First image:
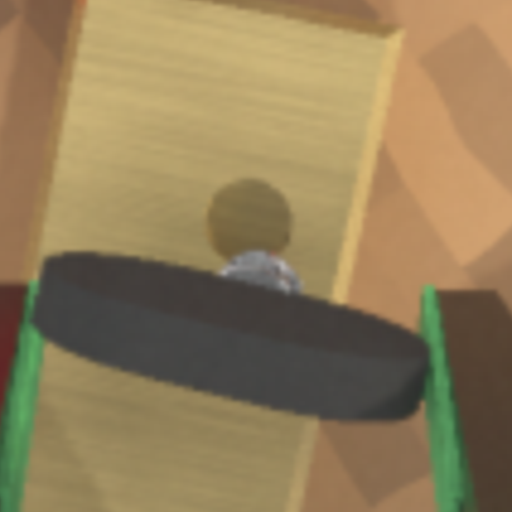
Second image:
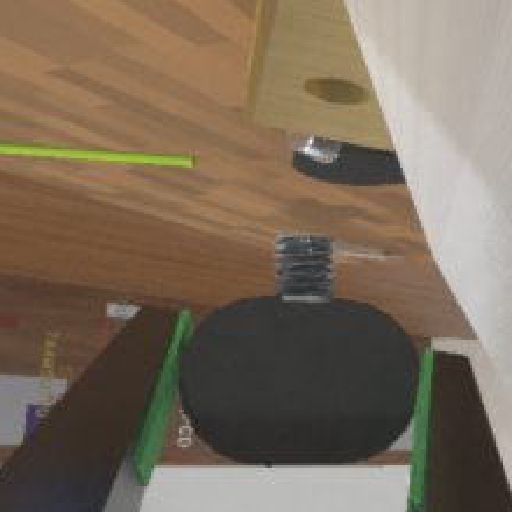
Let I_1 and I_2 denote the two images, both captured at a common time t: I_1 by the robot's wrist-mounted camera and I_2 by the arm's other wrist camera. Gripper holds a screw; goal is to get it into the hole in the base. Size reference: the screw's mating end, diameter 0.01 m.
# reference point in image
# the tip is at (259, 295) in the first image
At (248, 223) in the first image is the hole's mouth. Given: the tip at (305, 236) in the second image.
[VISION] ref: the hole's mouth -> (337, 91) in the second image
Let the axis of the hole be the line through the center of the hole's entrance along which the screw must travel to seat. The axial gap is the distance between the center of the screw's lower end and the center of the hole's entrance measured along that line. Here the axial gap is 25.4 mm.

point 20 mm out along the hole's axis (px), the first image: (241, 244)
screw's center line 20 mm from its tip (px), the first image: (234, 327)
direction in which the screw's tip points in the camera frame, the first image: [0.15, -0.08, 0.99]
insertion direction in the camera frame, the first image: [0.06, -0.10, 0.99]
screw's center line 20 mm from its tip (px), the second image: (304, 362)
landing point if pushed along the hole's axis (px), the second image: (321, 78)
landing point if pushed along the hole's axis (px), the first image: (266, 261)
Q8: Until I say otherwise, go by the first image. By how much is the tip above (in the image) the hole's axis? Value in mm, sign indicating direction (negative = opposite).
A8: -4.9
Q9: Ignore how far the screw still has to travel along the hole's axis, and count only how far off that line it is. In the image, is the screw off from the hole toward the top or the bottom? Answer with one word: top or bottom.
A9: bottom
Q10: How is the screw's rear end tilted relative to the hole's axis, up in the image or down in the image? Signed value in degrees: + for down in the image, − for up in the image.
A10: -1
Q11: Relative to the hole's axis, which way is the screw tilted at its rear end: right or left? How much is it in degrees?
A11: 5° left
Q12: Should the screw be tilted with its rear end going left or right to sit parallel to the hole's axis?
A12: right
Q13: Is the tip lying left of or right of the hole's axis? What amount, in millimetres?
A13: 2.3 mm right
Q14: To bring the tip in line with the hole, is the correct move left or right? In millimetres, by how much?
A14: 2.3 mm left
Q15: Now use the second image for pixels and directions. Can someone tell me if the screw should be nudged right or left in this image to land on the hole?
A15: It should be nudged right.
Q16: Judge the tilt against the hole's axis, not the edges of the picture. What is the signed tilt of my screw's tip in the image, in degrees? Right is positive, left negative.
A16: -5°
